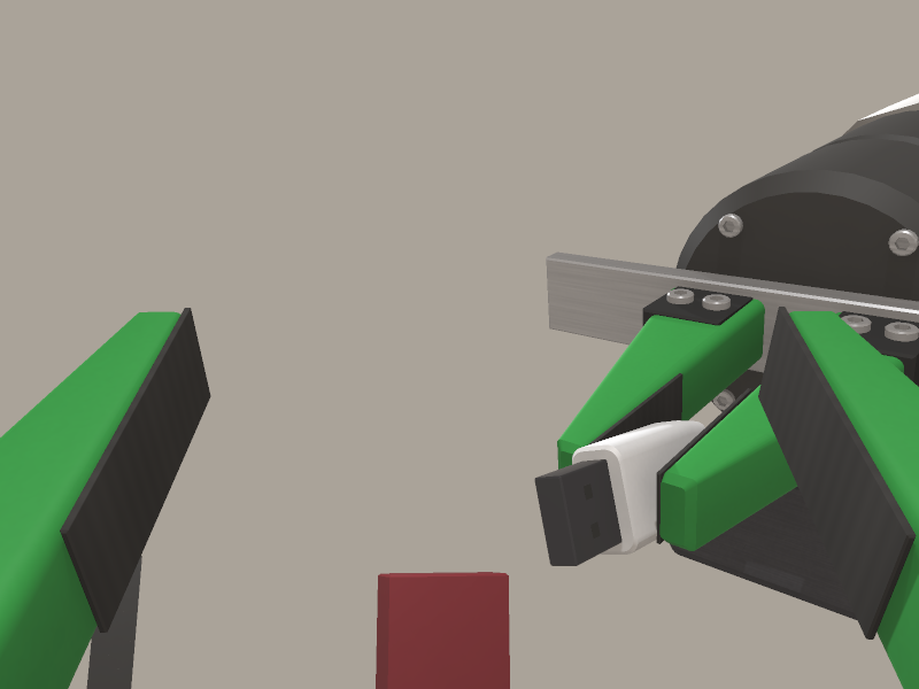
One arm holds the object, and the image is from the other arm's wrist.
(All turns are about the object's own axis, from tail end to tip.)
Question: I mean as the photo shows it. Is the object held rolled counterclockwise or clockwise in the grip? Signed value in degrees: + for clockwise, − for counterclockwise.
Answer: -20
